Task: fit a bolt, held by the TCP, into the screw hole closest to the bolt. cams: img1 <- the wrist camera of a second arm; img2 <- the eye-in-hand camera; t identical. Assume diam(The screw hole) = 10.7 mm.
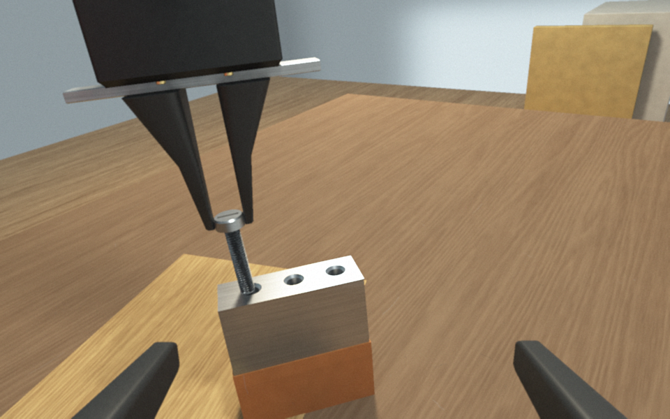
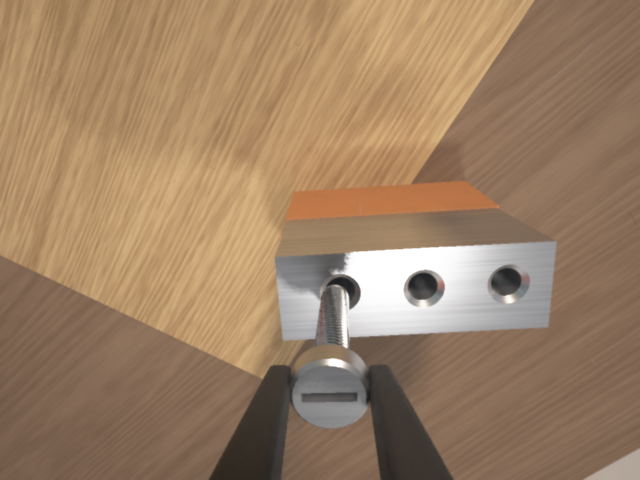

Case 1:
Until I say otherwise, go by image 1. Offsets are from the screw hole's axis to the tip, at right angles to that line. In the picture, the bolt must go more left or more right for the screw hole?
More right
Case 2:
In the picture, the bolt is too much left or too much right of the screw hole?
Too much left
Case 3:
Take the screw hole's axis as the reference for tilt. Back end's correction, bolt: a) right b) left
a
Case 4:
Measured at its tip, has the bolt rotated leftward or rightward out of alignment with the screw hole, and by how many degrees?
Rightward, 2°
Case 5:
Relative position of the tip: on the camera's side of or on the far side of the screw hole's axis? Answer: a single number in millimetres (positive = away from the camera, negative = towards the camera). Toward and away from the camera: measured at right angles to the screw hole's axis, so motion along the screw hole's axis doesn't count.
-1.2
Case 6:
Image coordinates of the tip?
(247, 290)
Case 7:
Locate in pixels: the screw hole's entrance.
(250, 288)
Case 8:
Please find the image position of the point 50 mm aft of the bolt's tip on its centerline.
(230, 223)
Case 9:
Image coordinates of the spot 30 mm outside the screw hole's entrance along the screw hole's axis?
(242, 249)
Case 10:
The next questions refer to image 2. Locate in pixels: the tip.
(334, 297)
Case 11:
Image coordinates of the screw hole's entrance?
(340, 293)
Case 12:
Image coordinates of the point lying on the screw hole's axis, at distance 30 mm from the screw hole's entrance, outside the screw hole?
(343, 335)
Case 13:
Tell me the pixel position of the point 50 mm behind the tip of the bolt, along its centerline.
(330, 382)
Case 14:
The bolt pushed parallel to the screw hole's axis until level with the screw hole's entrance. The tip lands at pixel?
(334, 296)
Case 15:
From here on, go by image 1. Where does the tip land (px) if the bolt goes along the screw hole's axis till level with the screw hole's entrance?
(247, 290)
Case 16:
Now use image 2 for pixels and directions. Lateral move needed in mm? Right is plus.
2.1 mm
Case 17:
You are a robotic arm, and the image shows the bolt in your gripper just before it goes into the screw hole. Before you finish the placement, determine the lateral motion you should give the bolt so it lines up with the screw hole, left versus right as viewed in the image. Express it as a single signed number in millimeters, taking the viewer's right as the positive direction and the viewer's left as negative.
+2.1 mm
